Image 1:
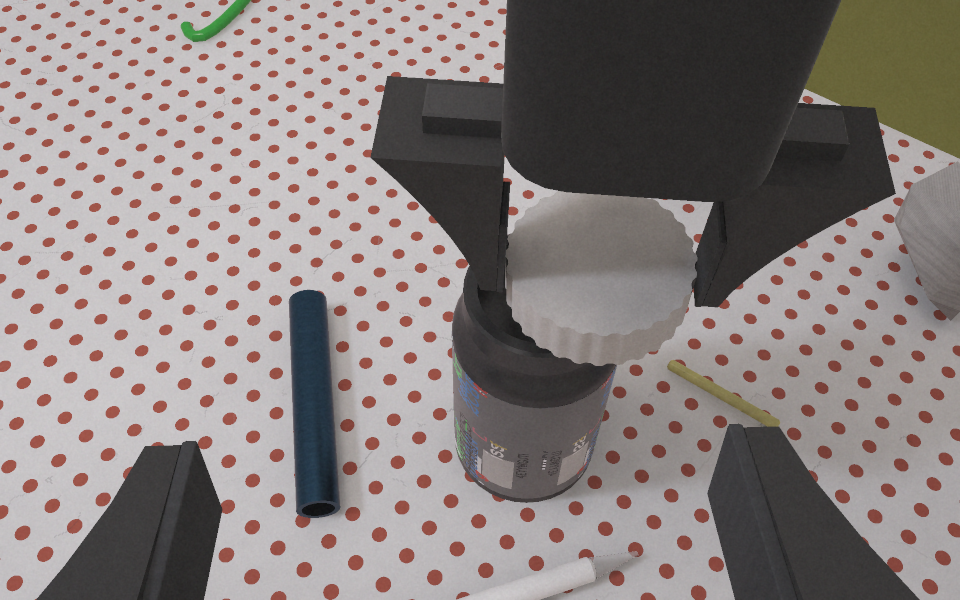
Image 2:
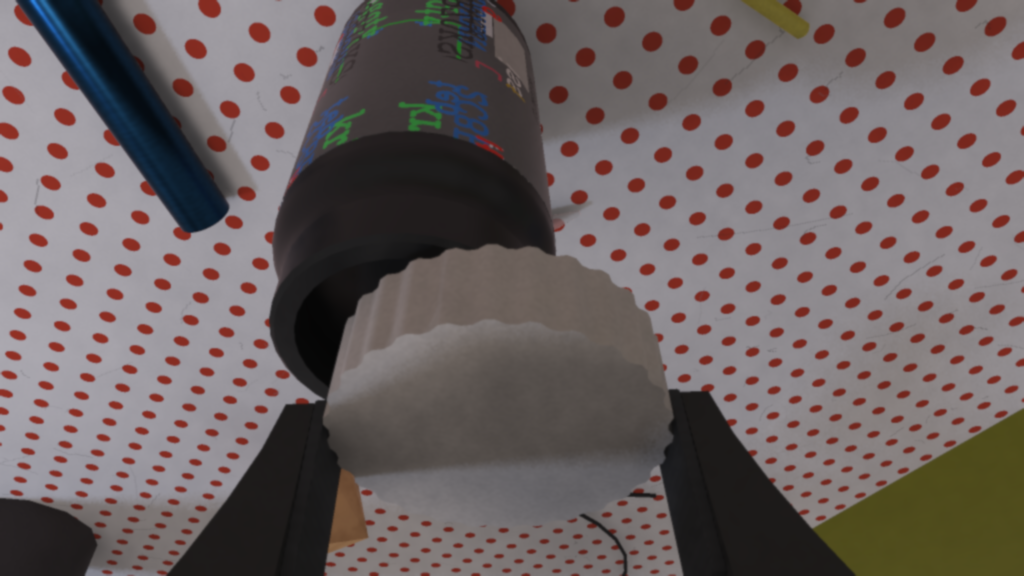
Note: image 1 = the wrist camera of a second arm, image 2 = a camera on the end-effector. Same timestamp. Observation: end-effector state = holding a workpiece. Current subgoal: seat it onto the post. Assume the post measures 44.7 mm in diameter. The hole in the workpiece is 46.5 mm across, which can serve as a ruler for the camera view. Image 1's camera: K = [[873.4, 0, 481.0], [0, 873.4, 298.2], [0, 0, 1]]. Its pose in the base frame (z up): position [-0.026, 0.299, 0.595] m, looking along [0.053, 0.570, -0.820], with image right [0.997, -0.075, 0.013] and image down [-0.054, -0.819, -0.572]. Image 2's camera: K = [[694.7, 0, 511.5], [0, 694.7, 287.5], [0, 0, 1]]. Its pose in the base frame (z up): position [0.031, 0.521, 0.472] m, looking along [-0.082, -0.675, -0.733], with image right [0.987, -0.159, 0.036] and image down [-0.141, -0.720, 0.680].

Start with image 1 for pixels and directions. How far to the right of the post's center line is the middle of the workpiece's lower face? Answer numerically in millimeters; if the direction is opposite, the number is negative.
14.9

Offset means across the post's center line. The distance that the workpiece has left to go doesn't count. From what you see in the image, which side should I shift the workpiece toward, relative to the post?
The left

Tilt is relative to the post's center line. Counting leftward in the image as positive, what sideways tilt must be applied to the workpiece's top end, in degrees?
-2°

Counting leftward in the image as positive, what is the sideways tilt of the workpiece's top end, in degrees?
2°

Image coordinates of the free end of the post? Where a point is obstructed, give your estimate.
(542, 288)

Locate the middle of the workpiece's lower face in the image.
(596, 287)

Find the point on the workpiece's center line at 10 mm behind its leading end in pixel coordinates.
(599, 265)

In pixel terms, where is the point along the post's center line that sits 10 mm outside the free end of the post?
(544, 267)

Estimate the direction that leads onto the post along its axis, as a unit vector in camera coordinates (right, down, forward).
[-0.01, 0.57, 0.82]

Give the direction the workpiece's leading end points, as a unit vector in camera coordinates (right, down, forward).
[0.03, 0.58, 0.82]

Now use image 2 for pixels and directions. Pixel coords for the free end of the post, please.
(409, 343)

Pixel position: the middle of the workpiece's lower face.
(500, 366)

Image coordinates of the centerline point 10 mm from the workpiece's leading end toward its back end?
(499, 416)

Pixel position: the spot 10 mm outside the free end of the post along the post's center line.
(404, 392)

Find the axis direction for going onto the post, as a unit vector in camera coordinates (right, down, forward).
[-0.04, -0.68, 0.73]

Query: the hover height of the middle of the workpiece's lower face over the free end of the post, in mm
4.2 mm

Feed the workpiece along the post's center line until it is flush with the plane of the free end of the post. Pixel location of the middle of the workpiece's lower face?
(499, 347)

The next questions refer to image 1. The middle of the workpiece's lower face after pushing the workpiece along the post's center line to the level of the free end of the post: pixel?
(594, 296)
